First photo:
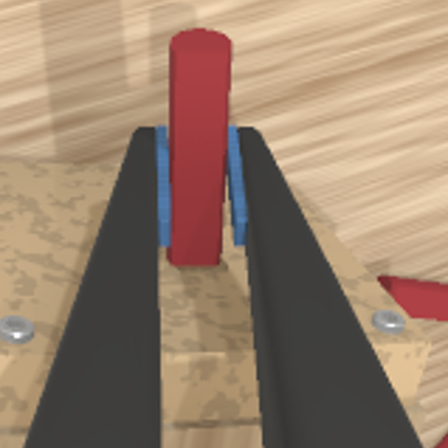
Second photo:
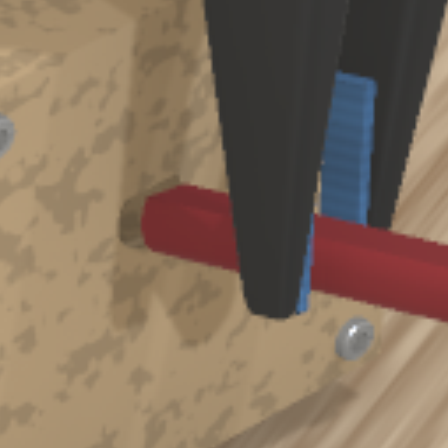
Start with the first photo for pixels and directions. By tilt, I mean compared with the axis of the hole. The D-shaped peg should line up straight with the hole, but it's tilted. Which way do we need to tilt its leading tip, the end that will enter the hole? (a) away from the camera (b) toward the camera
b

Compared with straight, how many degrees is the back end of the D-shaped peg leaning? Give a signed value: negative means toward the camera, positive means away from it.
-14°

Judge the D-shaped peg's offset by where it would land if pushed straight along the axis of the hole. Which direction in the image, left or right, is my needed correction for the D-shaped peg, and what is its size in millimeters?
Right, 1.1 mm

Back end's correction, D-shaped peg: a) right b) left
a

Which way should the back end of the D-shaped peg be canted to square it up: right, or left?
It should be canted right.

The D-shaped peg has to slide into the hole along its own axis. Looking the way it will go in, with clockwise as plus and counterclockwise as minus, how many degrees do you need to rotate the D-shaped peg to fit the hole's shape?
-15°

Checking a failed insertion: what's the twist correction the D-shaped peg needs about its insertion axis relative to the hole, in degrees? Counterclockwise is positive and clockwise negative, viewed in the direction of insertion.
15°

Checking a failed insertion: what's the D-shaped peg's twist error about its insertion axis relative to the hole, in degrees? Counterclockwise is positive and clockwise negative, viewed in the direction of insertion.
-15°
